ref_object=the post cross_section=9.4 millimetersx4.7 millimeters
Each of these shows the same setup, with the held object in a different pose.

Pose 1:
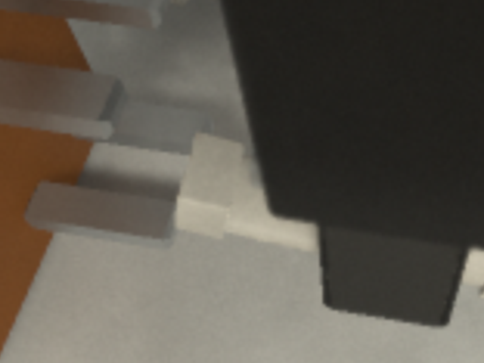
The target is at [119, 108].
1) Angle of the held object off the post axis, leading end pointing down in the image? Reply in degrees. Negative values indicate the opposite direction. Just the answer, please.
-6
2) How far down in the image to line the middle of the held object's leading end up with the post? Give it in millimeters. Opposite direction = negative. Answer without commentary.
-10.1
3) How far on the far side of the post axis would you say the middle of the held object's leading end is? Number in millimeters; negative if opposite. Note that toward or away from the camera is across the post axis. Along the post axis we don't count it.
8.3
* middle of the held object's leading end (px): [185, 179]

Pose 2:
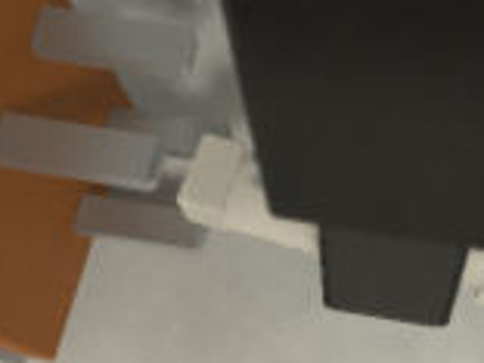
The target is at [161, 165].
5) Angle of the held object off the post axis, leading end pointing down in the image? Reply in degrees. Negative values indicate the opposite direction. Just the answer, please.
-6
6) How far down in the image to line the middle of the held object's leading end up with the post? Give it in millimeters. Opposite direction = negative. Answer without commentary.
-1.1
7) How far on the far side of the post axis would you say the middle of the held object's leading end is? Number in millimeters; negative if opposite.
2.3
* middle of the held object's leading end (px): [195, 177]

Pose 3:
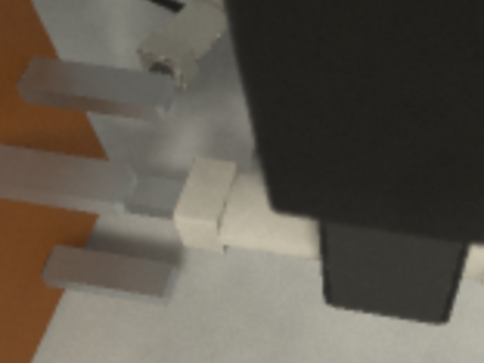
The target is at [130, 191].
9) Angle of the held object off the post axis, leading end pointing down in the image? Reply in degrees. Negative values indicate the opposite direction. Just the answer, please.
0
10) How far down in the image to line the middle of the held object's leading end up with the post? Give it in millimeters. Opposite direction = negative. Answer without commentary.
0.0
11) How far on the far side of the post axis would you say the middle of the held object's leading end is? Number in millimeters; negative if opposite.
0.0
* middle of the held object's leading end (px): [189, 200]

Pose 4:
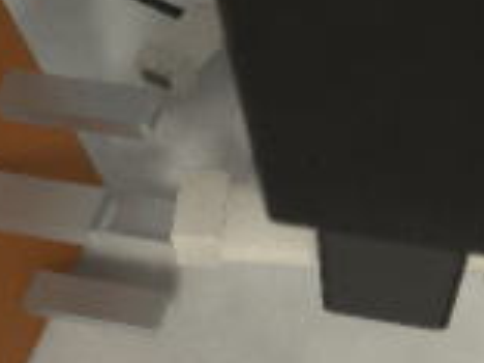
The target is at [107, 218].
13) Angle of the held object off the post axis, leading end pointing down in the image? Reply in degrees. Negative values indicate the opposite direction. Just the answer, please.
5
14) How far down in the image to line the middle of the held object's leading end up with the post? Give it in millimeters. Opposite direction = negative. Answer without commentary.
2.5
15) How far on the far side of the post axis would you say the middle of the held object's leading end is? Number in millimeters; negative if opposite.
4.3
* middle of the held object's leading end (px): [178, 216]

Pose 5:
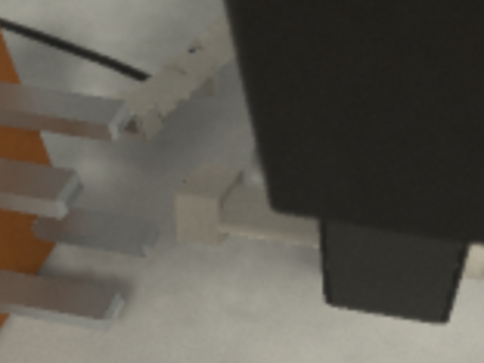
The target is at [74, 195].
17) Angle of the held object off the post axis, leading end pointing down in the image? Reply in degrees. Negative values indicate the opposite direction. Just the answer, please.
0
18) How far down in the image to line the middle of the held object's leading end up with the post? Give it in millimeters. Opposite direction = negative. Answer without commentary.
2.6
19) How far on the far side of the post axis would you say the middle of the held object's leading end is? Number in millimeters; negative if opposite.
-2.5
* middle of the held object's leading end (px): [189, 200]

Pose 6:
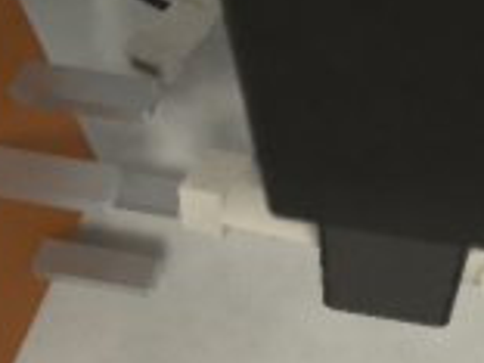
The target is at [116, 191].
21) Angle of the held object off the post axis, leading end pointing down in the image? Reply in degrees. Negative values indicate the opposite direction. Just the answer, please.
-3
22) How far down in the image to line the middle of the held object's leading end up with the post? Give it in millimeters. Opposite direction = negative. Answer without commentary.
3.6
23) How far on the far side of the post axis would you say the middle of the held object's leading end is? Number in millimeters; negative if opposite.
-5.6
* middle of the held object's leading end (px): [196, 187]

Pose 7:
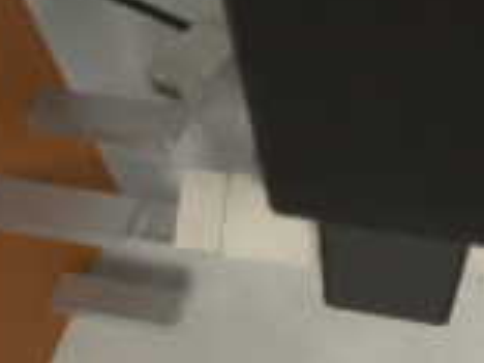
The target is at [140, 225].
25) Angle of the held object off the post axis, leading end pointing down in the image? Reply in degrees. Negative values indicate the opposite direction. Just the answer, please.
2
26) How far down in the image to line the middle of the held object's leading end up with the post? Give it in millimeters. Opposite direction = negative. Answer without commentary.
4.5
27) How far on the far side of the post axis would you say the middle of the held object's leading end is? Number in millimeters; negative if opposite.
-0.4
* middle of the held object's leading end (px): [186, 209]

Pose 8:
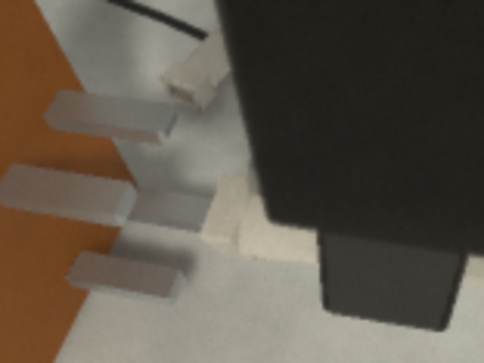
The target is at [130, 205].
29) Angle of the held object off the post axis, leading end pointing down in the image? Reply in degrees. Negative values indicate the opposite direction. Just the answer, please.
3
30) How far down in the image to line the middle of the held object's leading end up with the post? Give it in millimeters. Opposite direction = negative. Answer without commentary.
1.1
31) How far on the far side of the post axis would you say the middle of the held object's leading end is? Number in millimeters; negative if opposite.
-1.6
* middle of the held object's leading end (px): [223, 216]
